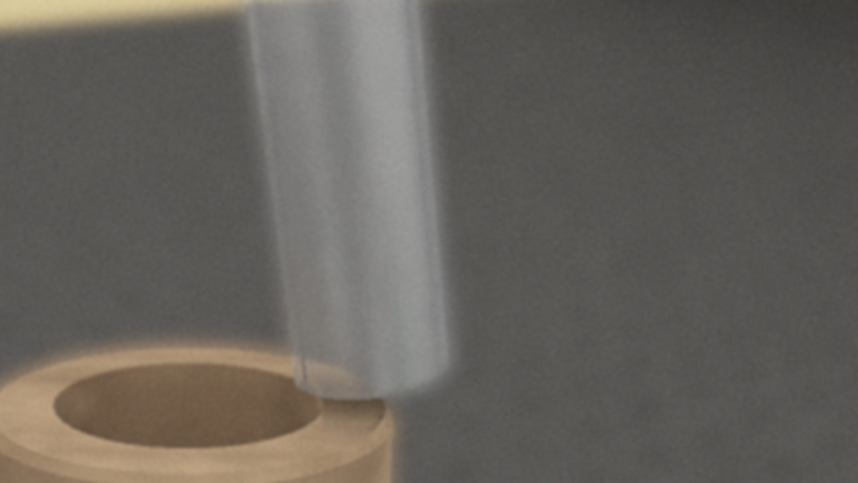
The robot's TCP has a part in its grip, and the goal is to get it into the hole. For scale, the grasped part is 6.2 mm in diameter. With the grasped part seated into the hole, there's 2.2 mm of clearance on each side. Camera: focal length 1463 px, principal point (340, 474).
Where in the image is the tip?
(371, 369)
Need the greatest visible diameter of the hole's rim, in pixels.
269
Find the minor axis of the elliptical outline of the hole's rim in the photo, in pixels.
86
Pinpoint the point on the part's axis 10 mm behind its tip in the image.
(344, 118)
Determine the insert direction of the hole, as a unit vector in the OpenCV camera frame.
[-0.03, 0.93, 0.36]
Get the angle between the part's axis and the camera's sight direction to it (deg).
70
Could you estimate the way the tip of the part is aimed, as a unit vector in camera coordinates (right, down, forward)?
[0.11, 0.91, 0.41]
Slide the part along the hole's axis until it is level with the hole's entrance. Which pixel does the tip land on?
(370, 399)
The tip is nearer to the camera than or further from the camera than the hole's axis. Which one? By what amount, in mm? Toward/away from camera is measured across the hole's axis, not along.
1 mm further
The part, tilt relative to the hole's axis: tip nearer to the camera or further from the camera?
Further
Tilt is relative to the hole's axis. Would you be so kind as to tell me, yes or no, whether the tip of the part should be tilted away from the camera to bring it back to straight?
No
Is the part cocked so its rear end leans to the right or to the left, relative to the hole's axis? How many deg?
8 degrees left
